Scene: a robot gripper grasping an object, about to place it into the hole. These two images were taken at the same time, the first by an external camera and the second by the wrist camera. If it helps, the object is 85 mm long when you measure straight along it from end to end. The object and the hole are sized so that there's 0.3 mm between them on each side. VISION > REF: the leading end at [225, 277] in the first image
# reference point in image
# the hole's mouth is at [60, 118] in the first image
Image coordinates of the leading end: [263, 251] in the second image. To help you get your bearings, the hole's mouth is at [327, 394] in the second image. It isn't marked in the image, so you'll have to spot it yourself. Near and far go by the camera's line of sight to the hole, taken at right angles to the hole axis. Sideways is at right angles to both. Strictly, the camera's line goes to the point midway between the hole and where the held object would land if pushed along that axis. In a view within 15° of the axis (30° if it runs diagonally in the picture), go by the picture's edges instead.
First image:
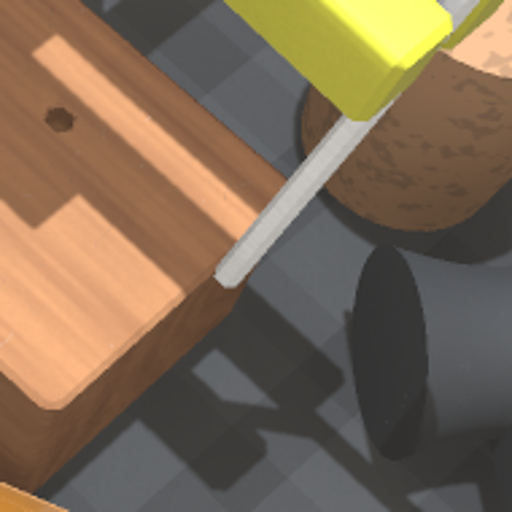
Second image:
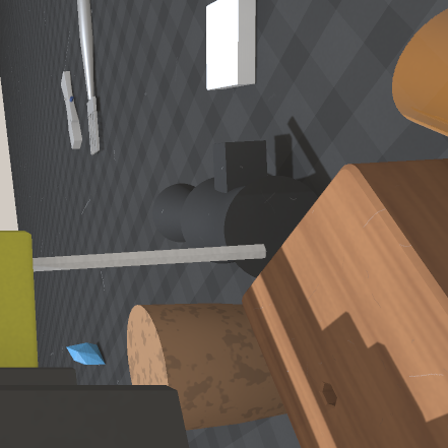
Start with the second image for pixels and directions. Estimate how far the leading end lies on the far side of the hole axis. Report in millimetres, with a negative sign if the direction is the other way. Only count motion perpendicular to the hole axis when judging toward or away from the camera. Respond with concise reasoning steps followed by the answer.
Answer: The second image: leading end at [263, 251], hole at [327, 394]
The first image: leading end at [225, 277], hole at [60, 118]
Let g be the gap along the axis, d the offset away from the second image's camera, and s the offset downward in the second image
s ≈ -26.9 mm
In the second image it looks 3.5 mm out along the axis: 0.85 g + 0.53 d + 0.08 s = 3.5
In the first image it looks 25.6 mm across the axis (right is positive): 0.73 d - 0.68 s = 25.6
Solving: g = 0.4 mm, d = 10.0 mm
Answer: 10.0
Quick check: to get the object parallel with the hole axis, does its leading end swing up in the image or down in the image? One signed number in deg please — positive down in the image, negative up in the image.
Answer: -1
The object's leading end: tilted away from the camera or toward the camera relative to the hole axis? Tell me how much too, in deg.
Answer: 9° toward
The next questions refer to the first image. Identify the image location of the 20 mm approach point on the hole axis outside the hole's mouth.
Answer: [94, 33]
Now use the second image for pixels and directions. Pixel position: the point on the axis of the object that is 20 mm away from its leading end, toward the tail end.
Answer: [164, 256]
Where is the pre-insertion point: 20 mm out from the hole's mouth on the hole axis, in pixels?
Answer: [215, 403]
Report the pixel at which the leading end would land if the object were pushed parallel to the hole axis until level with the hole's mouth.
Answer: [265, 250]
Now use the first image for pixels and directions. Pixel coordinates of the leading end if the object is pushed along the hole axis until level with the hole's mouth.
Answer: [225, 278]
